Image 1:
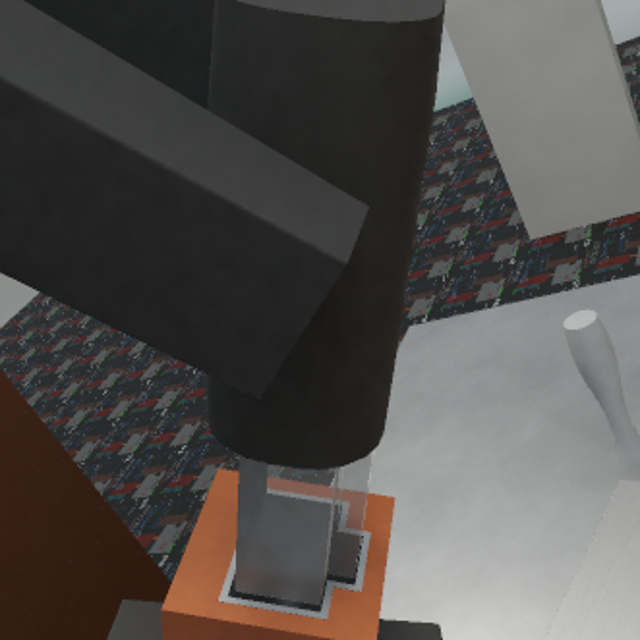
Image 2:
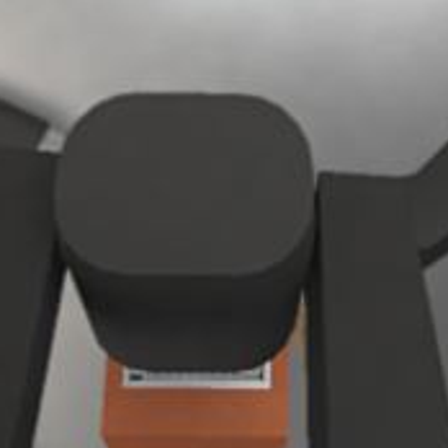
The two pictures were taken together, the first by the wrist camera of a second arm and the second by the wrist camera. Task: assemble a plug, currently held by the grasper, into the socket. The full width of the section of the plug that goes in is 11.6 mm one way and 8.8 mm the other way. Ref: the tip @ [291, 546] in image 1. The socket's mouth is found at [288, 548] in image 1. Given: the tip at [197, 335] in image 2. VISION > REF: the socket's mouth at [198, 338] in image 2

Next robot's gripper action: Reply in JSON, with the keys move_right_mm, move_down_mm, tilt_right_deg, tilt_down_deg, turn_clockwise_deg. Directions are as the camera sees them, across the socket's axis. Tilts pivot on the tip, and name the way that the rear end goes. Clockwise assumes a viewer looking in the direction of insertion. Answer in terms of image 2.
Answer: {"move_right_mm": 0.0, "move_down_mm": 0.2, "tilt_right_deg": 0, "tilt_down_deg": 0, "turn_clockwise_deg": 0}

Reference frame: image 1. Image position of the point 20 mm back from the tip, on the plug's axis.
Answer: [308, 338]

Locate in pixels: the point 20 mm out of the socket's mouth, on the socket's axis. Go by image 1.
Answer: [306, 339]

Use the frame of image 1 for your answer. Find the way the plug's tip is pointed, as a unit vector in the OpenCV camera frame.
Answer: [-0.10, 0.82, 0.56]

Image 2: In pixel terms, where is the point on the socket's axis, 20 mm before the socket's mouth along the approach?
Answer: [193, 279]

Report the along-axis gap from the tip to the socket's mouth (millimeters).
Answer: 0.2 mm

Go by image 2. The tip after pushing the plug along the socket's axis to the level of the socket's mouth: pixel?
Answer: [197, 336]

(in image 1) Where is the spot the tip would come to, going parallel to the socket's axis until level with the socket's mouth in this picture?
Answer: [291, 548]

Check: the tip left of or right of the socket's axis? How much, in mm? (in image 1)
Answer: right, 0.2 mm
